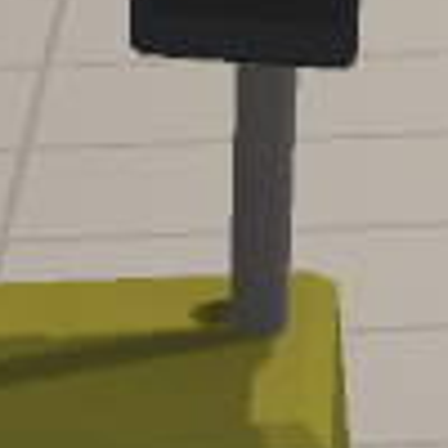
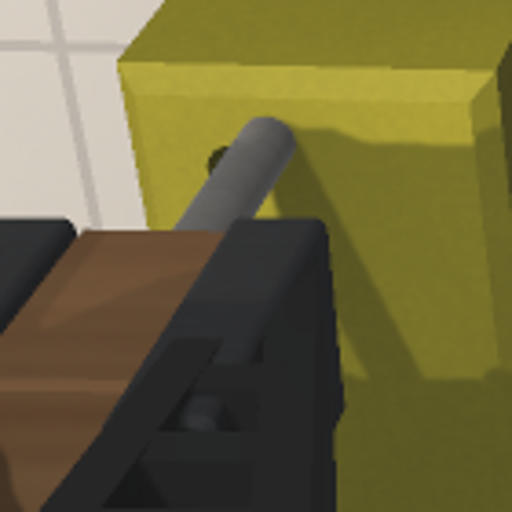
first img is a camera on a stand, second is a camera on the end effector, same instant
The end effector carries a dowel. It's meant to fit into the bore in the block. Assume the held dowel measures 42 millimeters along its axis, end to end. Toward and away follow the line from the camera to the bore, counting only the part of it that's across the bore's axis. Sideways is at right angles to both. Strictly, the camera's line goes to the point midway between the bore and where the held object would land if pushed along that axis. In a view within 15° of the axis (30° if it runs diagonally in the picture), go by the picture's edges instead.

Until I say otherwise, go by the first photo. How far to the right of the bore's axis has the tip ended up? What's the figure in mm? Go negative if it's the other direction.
2.6
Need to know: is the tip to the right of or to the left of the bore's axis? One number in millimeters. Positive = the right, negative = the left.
2.6
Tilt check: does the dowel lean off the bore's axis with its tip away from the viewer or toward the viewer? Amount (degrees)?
4° away
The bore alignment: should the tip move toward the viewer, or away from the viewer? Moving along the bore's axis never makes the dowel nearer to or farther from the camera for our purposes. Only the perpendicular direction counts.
Away
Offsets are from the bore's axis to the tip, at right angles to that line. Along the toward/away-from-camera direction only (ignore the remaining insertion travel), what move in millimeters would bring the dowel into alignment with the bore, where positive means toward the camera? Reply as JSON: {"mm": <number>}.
{"mm": -3.1}
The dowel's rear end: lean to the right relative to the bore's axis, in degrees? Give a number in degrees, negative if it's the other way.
6
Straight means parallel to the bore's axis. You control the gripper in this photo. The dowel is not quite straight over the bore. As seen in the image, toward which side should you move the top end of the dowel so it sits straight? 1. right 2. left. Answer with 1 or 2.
2
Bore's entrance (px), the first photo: [220, 312]
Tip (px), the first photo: [258, 322]
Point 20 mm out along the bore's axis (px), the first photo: [194, 37]
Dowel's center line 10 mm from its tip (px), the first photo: [262, 191]
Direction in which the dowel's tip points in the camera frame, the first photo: [-0.11, 0.81, 0.58]
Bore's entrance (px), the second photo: [236, 171]
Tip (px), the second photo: [267, 141]
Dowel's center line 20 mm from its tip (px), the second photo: [183, 270]
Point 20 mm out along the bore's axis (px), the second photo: [133, 330]
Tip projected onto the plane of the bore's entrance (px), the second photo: [269, 138]
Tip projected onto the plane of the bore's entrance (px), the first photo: [258, 328]
